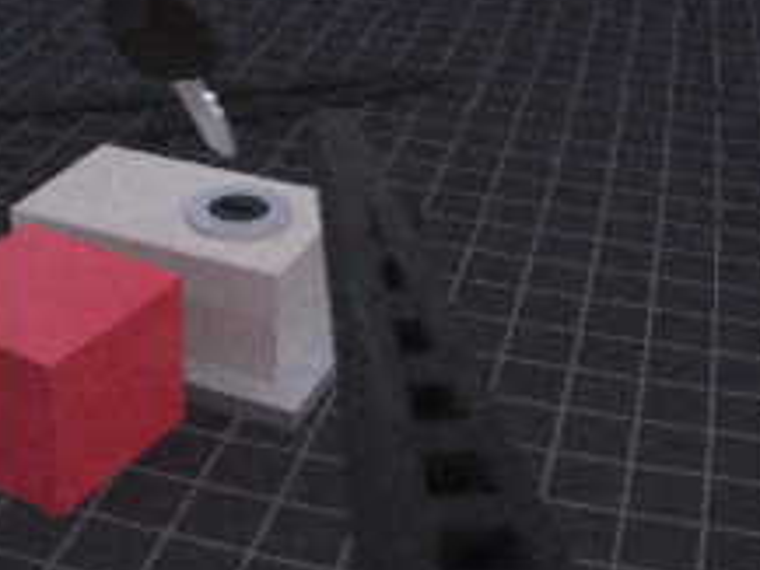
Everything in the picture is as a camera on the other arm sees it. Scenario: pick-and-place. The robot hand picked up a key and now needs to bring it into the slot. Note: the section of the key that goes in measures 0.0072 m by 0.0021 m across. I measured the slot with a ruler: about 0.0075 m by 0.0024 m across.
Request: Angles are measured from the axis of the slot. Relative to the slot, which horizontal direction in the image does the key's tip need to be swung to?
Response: Left
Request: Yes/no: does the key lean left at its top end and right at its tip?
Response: yes
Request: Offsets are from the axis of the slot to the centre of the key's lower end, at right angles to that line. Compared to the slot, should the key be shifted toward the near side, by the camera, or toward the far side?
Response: Toward the near side, 8 mm.
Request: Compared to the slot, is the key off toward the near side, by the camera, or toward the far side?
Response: Toward the far side, 8 mm.
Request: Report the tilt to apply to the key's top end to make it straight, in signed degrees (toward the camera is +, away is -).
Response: -14°
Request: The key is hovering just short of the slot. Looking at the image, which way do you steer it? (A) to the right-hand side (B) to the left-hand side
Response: A
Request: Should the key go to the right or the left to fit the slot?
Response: It should go to the right.
